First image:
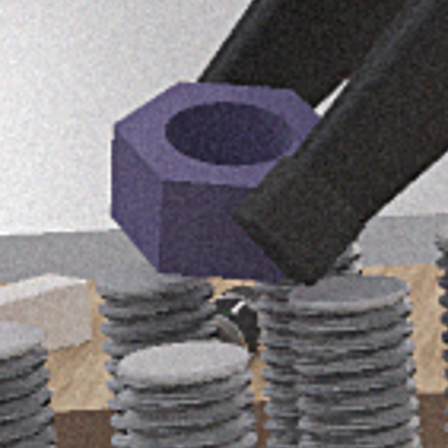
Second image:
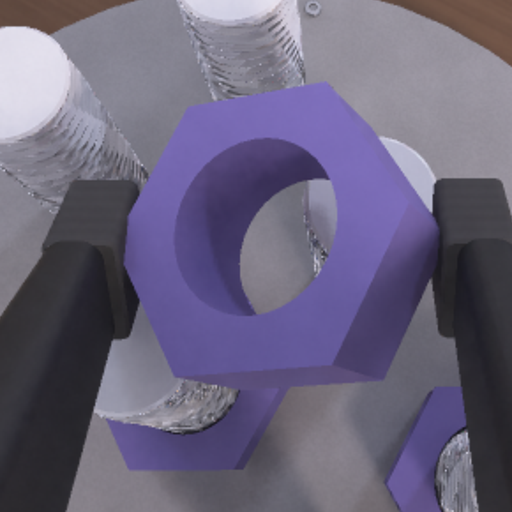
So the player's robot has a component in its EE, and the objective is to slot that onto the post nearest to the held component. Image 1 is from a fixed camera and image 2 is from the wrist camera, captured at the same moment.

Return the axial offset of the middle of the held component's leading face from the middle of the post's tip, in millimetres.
8.9 mm

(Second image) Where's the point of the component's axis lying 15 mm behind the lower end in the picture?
[269, 232]

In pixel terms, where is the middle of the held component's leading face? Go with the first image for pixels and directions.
[224, 226]

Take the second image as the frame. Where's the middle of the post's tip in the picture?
[372, 198]

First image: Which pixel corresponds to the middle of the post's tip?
[154, 273]

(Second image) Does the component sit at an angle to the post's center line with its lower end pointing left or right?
right

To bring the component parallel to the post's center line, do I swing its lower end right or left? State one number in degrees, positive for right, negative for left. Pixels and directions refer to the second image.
-21

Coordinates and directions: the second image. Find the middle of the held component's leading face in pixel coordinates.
[310, 255]

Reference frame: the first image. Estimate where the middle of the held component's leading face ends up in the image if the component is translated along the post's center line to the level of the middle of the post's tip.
[228, 271]

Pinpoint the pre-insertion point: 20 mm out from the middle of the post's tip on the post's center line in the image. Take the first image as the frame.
[144, 172]

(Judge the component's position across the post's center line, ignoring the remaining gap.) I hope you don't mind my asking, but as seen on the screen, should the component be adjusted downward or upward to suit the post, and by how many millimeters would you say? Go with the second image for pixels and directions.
Upward, 11.5 mm

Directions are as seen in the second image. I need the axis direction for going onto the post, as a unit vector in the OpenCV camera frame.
[0.01, 0.41, 0.91]

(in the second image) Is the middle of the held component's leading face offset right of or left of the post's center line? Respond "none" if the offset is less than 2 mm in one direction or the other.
left

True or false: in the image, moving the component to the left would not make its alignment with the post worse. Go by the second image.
False

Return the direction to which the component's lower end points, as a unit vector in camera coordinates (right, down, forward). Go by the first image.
[-0.06, 0.79, 0.61]

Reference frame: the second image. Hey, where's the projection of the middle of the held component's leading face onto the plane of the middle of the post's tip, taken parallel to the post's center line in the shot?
[312, 267]
